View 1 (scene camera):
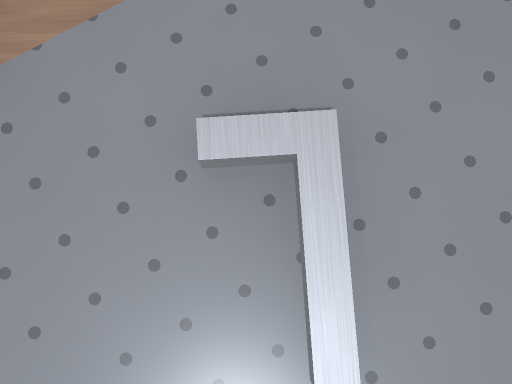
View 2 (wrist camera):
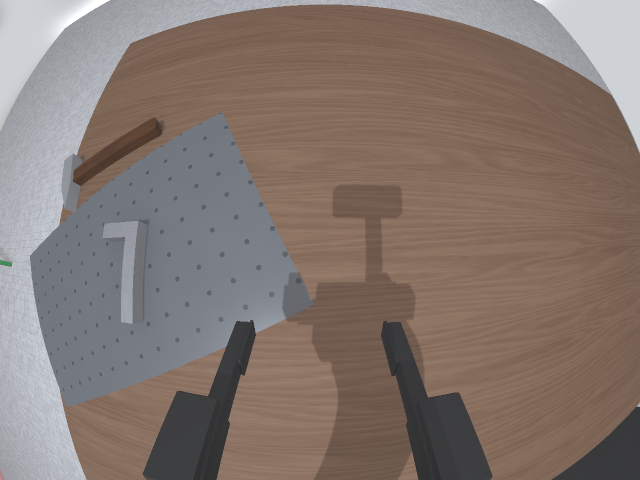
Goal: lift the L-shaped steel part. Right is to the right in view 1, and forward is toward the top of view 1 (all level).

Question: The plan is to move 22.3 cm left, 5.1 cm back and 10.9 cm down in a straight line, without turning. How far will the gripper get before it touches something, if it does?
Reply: About 23.4 cm
